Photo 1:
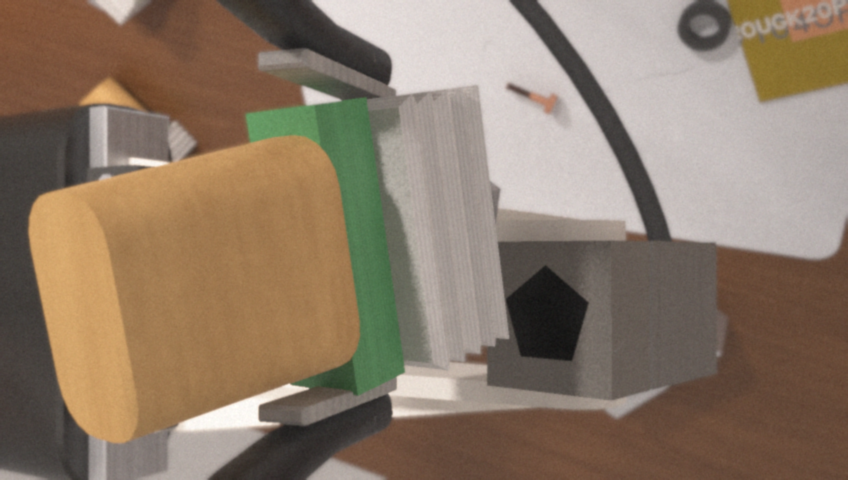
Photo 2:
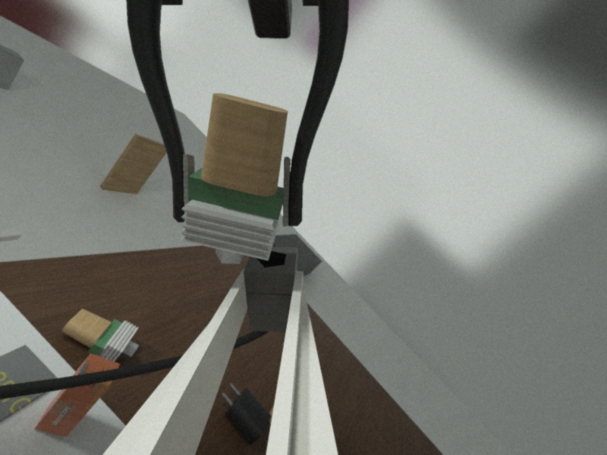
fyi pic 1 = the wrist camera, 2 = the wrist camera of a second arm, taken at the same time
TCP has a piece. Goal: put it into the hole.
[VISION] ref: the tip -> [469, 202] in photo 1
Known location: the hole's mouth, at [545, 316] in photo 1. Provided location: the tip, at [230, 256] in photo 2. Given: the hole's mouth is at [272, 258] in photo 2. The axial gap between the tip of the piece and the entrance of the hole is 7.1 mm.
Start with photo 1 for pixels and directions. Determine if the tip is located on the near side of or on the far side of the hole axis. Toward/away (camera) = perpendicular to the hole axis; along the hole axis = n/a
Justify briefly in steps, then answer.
Photo 1: tip at [469, 202], hole at [545, 316]
Photo 2: tip at [230, 256], hole at [272, 258]
Let g be the gap along the axis, d the offset away from photo 1's camera, and s the offset downward in photo 1
s ≈ -18.5 mm
In photo 1 it looks 10.0 mm out along the axis: 0.55 g + 0.83 d + 0.1 s = 10.0
In photo 2 it looks 2.1 mm out along the axis: 0.83 g - 0.55 d - 0.08 s = 2.1
Solving: g = 7.1 mm, d = 9.6 mm
So: Far side

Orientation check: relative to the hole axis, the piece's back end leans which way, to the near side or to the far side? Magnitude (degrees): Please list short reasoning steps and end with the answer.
If it were straight, the piece would be seen about 38° from end-on
It's seen about 38° from end-on
Its back end leans 38 - 38 = 0°
So: 0°

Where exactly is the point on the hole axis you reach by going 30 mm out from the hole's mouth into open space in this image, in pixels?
[423, 329]

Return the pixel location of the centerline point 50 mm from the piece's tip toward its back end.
[225, 276]

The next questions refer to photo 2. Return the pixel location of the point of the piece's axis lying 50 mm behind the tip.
[244, 153]

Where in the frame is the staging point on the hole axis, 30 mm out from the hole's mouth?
[269, 205]

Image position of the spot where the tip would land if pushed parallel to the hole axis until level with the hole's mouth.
[231, 268]

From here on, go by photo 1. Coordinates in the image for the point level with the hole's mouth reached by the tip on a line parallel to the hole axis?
[495, 204]
